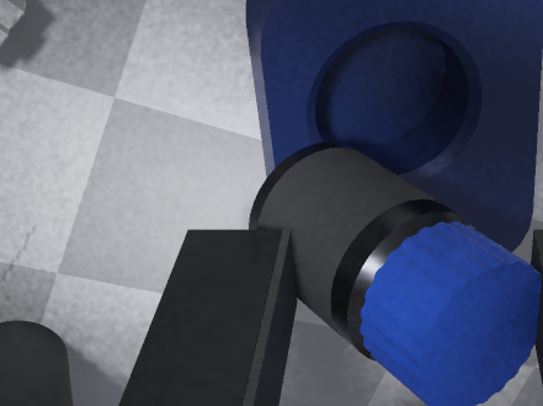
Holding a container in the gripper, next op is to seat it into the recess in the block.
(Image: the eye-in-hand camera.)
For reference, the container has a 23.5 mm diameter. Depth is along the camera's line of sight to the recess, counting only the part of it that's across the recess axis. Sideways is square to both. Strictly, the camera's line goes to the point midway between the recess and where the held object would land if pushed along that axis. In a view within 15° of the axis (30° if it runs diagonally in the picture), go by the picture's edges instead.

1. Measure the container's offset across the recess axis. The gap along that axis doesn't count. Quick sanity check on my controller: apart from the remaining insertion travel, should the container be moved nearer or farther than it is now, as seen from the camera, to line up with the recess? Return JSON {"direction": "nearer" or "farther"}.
{"direction": "nearer"}
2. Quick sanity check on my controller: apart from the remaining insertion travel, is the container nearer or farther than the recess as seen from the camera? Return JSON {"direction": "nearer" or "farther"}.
{"direction": "farther"}
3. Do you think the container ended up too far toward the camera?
No
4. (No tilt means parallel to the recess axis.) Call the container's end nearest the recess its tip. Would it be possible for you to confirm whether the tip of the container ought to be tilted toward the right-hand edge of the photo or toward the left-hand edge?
It ought to be tilted toward the right-hand edge.
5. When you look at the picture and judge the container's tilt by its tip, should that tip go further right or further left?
The tip should go further right.
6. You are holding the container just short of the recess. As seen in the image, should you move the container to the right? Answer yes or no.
Yes
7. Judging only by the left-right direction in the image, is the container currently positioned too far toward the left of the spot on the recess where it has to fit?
Yes
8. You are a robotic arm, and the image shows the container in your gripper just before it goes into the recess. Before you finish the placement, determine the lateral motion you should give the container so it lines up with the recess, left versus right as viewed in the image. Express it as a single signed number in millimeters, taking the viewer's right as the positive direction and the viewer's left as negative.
+19.6 mm
